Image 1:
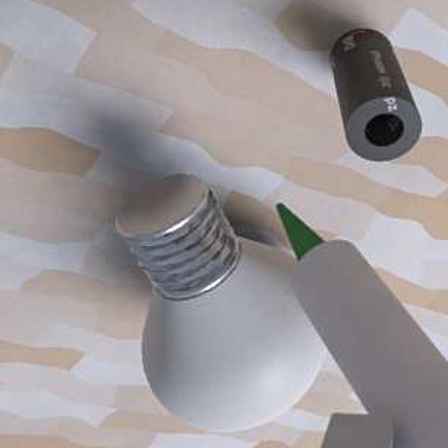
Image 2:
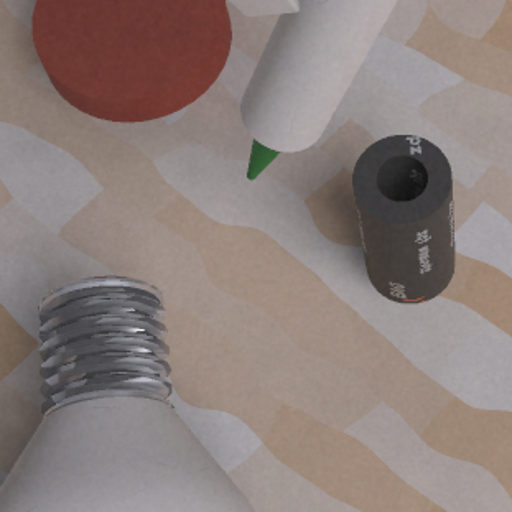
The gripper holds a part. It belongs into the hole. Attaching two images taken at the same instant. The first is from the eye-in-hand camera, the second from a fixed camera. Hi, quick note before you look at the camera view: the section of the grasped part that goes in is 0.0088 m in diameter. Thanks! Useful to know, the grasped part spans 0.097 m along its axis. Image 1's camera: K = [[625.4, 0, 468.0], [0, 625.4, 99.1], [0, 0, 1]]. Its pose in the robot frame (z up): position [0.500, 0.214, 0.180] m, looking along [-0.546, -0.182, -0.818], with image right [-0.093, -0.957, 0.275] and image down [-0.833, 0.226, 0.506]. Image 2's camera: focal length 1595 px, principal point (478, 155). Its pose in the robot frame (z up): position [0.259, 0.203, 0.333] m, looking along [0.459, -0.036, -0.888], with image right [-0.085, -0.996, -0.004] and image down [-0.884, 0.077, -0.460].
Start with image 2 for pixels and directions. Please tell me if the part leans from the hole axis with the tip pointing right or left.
Left
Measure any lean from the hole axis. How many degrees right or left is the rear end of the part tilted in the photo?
19.8° right.
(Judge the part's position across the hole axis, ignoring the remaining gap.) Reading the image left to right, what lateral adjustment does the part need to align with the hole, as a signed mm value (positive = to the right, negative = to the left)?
+29.2 mm
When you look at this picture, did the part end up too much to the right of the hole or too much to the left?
left
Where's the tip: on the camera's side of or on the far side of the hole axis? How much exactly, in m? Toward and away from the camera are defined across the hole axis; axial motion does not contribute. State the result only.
Camera's side, 0.0006 m
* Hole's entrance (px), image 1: (384, 130)
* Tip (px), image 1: (279, 205)
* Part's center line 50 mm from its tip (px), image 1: (381, 348)
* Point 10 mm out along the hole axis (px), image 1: (390, 151)
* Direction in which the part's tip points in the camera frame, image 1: [-0.59, -0.41, 0.70]
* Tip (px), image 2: (251, 176)
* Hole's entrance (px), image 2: (402, 178)
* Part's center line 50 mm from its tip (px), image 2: (317, 46)
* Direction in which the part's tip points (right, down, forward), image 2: [-0.34, 0.45, 0.83]
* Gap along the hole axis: 0.0145 m
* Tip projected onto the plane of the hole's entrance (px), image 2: (260, 208)
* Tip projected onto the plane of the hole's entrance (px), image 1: (277, 169)
